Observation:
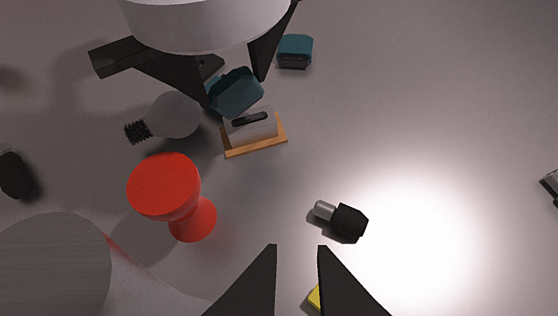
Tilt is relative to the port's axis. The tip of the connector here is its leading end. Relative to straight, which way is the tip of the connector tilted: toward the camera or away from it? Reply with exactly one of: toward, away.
away
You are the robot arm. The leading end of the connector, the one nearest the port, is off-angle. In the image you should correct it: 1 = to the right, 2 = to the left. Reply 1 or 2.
2
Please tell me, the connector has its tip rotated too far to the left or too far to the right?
Too far to the right.
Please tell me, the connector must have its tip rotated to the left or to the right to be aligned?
To the left.
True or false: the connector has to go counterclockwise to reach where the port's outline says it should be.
False.
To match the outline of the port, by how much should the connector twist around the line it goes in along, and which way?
Clockwise, 15°.
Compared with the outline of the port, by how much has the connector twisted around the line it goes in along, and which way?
Anticlockwise, 15°.
